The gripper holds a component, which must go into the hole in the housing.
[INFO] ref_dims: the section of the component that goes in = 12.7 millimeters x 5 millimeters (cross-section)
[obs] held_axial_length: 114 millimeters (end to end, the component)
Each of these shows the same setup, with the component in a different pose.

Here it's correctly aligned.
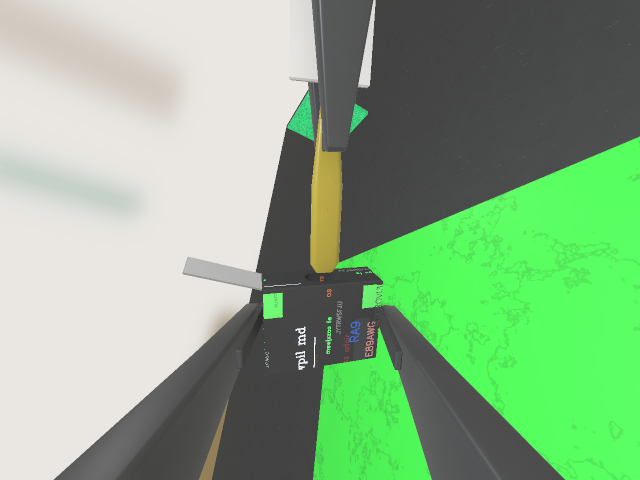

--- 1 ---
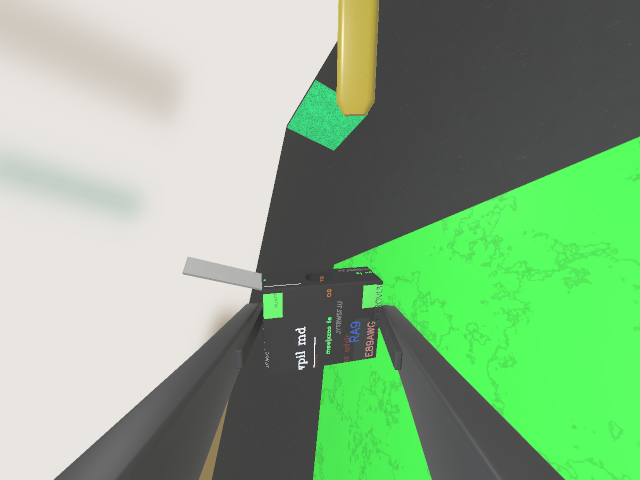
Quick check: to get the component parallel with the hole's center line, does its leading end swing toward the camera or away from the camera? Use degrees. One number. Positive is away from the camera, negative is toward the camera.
4
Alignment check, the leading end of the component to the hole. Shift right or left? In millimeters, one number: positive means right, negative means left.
-9.1
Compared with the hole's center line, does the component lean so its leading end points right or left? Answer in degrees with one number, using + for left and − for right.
-1
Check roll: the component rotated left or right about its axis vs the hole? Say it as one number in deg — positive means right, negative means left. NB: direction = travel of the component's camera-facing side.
-25
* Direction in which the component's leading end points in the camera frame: [-0.01, 0.98, 0.21]
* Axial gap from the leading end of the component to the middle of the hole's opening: 64.1 mm

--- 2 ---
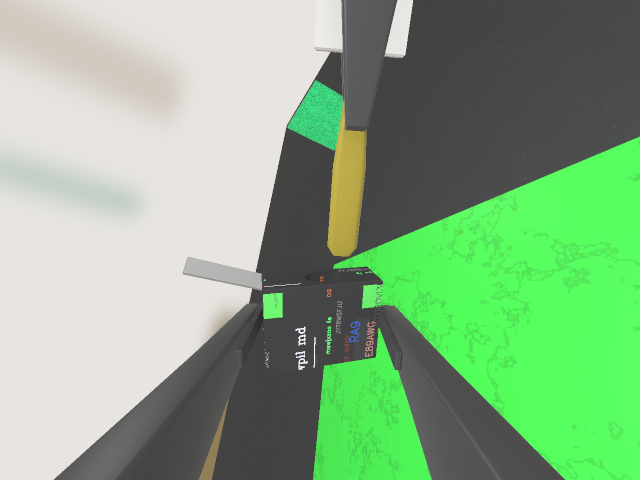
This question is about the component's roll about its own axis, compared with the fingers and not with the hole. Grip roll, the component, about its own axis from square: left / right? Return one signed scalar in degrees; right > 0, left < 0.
4
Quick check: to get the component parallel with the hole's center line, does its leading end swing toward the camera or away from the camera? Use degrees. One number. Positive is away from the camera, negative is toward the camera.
-6
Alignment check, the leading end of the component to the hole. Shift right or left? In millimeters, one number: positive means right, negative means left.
-7.1
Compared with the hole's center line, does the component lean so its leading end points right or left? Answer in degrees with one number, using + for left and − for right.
2
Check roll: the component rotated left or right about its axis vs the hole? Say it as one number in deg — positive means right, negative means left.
-11
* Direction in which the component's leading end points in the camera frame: [-0.06, 0.92, 0.38]
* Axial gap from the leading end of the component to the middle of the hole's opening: 10.2 mm

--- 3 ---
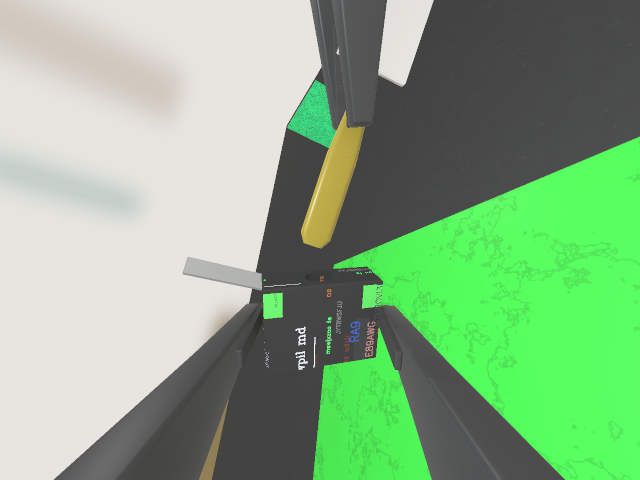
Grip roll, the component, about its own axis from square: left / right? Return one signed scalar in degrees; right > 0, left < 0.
-7
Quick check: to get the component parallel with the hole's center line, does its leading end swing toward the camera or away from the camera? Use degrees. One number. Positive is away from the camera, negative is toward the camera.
14
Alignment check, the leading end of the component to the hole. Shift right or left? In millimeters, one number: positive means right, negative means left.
5.3
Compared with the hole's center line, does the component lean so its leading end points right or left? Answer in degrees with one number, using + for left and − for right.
17
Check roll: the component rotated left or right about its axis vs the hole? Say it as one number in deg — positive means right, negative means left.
-4
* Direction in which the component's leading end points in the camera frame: [-0.32, 0.95, 0.02]
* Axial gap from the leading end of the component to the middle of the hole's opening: 16.0 mm

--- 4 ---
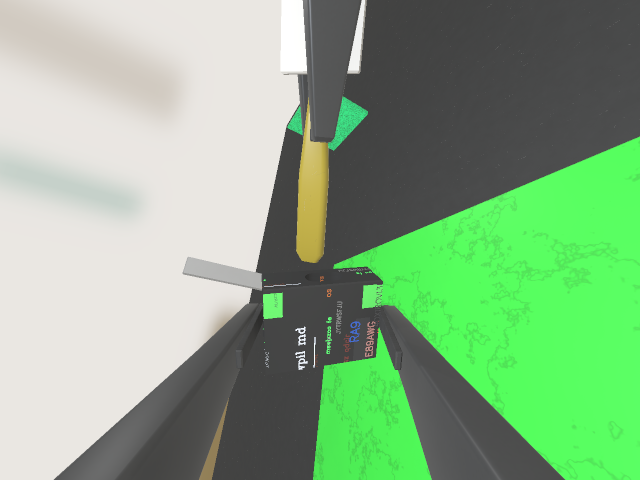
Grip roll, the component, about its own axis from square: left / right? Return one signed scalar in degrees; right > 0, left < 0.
-32
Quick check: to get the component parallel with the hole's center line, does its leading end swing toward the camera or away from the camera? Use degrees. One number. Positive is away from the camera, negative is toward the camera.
-1
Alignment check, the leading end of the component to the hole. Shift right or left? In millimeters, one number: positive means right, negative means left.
6.7
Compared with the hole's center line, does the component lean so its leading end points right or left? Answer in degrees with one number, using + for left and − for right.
2
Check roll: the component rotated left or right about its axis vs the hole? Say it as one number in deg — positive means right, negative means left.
-32
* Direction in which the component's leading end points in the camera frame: [-0.07, 0.95, 0.30]
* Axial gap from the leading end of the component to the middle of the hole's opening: 6.0 mm

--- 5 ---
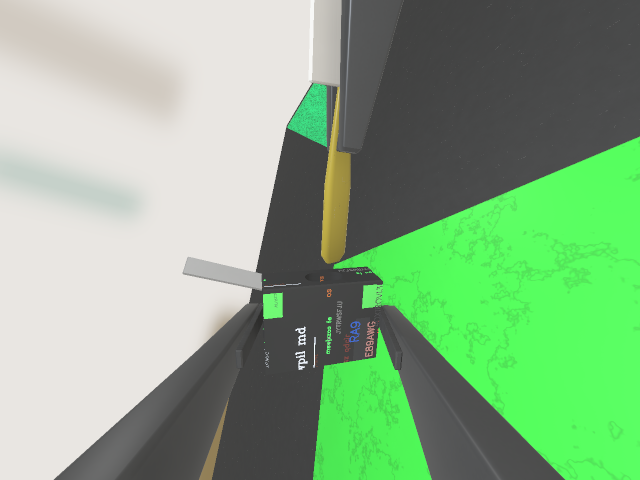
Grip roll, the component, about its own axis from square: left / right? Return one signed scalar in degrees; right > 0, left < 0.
19
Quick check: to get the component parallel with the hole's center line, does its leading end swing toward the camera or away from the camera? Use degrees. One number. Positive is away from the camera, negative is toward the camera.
-6
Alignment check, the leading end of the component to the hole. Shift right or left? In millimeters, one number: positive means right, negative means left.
-3.6
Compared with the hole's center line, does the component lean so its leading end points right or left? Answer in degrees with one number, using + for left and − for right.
1
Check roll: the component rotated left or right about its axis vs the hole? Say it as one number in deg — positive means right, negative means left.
19
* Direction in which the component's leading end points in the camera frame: [-0.05, 0.92, 0.38]
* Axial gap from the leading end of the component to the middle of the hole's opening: 2.8 mm

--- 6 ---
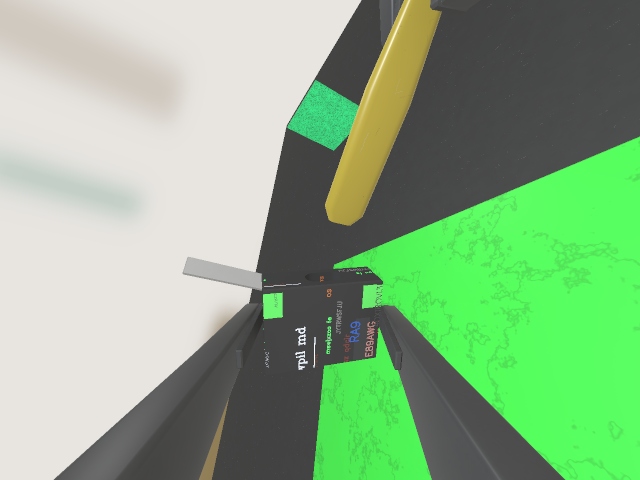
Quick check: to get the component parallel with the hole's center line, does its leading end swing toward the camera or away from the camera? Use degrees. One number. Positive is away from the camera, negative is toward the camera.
-12
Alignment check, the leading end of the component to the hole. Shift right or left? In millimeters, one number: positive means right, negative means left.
-5.0
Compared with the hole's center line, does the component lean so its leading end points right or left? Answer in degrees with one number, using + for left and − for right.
17
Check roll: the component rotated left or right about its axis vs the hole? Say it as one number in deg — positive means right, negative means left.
-4
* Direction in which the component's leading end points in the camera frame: [-0.31, 0.83, 0.46]
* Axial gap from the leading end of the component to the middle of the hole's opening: 30.6 mm

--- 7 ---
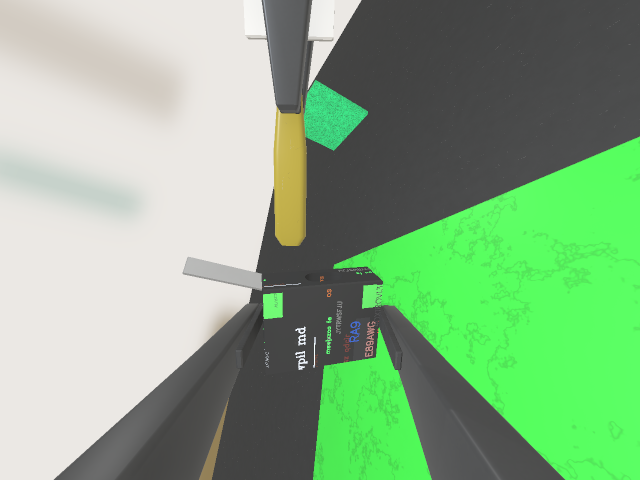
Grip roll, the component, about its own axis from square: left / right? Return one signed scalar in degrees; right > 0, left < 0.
0
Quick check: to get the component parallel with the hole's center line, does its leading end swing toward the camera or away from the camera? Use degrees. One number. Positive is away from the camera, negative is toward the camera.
0
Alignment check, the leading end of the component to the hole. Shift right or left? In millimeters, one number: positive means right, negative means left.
14.6
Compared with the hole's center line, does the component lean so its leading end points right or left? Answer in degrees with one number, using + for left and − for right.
0
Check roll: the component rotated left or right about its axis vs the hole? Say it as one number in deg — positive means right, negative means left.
-16
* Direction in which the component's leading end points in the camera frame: [-0.03, 0.96, 0.28]
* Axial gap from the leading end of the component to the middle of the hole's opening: 14.9 mm
